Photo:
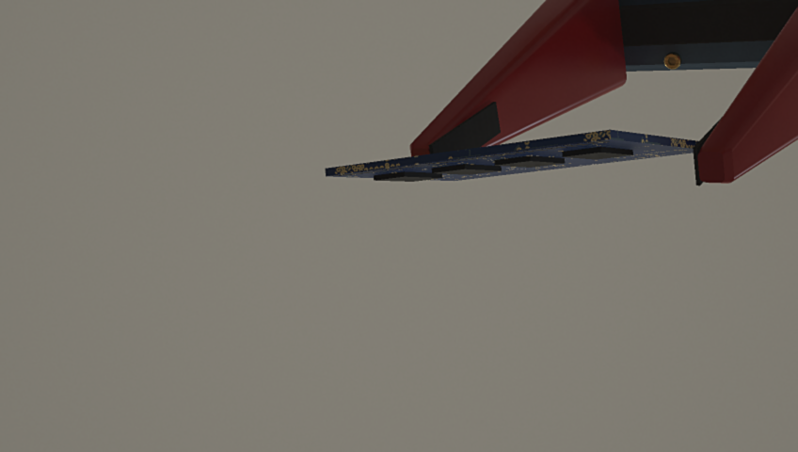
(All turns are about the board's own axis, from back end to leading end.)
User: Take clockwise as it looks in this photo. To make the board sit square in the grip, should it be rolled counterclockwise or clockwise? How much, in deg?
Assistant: 7° clockwise
